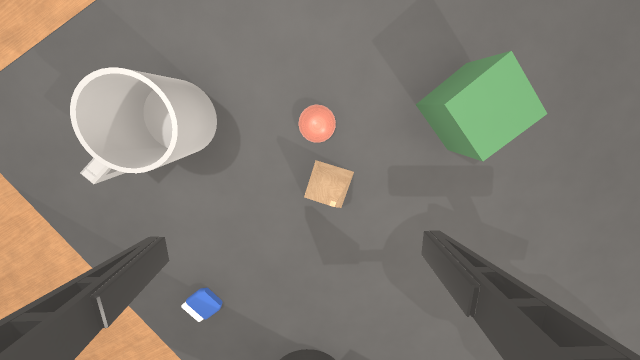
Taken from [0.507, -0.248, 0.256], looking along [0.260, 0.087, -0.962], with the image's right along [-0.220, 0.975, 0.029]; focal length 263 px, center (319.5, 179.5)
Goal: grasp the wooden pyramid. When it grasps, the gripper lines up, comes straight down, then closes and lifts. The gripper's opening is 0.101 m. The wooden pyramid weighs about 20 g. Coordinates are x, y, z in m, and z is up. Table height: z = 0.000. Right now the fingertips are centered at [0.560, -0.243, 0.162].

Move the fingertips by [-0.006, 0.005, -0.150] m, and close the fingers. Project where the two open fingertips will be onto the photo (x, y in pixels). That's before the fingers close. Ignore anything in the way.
[257, 160] and [365, 158]

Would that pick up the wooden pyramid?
No

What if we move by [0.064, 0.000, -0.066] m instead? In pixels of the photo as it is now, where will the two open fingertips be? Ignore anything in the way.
[211, 279] and [355, 275]

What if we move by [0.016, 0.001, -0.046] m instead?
[209, 231] and [383, 228]

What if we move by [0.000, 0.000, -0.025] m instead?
[195, 220] and [401, 216]

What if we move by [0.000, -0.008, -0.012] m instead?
[164, 230] and [393, 225]

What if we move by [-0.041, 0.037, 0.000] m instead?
[278, 170] and [549, 165]

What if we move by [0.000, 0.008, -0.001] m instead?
[190, 250] and [439, 244]

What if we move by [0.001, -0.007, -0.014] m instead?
[169, 232] and [394, 227]

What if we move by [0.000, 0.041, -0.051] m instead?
[283, 216] and [451, 212]
